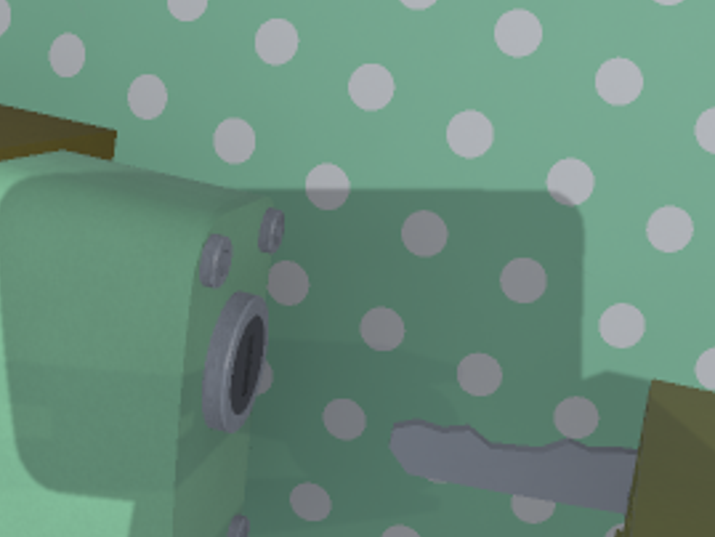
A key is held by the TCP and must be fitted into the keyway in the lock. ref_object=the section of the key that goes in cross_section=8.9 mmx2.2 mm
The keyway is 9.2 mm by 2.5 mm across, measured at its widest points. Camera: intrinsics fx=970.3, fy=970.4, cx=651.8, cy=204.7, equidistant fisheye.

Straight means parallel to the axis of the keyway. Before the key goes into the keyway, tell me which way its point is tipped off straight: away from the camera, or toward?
Toward
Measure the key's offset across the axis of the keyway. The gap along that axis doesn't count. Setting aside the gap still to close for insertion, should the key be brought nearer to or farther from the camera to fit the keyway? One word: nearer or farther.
farther
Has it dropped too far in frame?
Yes
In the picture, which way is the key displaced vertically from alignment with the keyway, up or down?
Down
